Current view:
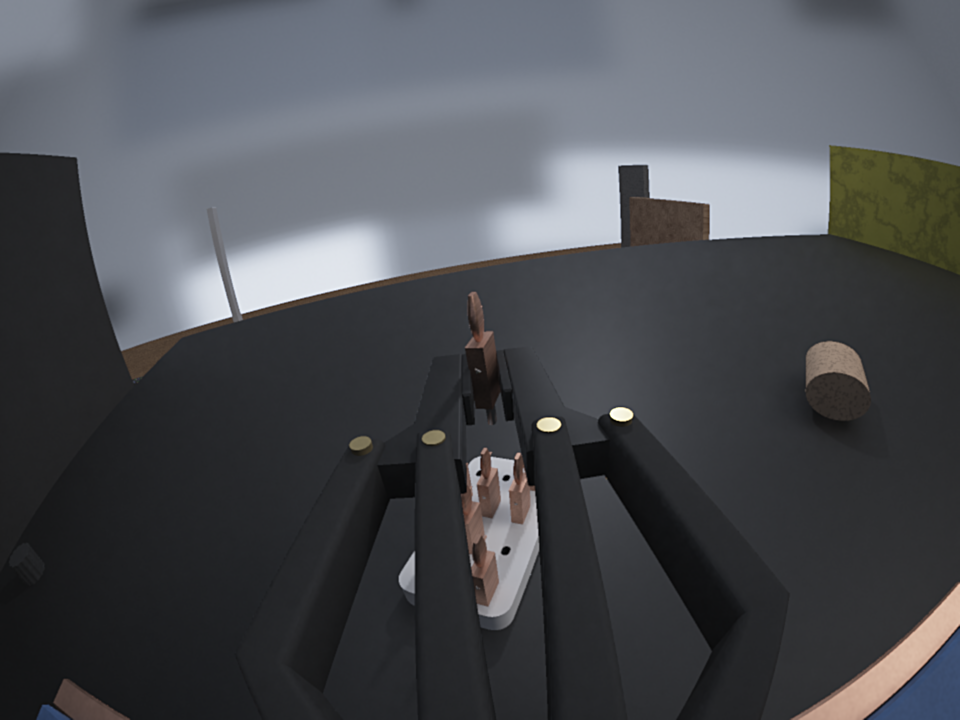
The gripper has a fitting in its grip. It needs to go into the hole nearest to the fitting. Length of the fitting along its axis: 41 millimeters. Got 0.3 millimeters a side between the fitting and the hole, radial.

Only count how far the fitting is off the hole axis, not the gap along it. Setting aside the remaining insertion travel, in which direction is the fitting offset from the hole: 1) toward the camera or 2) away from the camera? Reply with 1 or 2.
2
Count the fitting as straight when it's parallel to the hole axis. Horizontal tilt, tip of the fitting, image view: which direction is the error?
Right
